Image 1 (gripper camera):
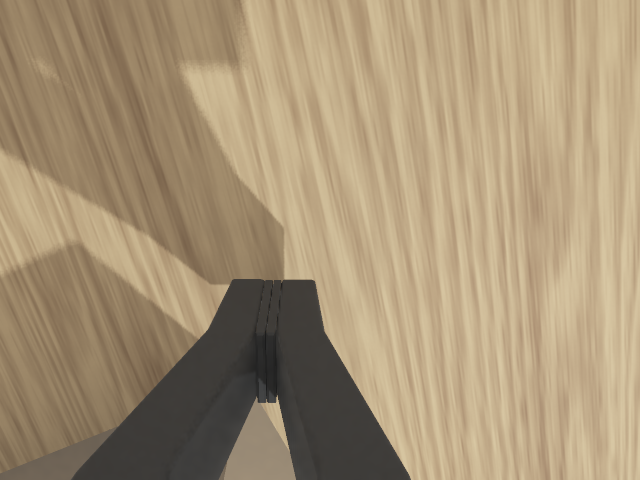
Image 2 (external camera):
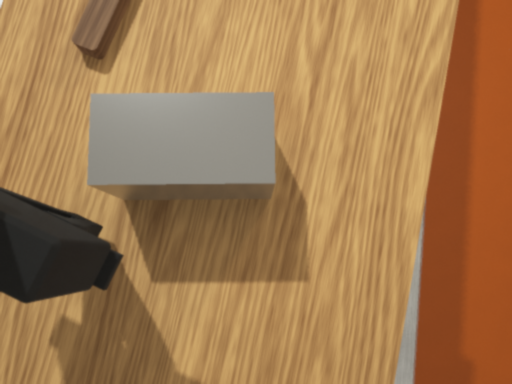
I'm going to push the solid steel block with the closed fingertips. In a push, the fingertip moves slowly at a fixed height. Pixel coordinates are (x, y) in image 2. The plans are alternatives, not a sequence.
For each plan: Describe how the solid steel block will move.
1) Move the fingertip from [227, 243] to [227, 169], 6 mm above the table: It slides, and turns counterclockwise by about 20° (seen from above).
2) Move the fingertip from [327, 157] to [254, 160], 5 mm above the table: It slides along with almost no turn.
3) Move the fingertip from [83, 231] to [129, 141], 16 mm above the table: It slides, and turns clockwise by about 35° (seen from above).
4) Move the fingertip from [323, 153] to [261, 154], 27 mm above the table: It slides along with almost no turn.
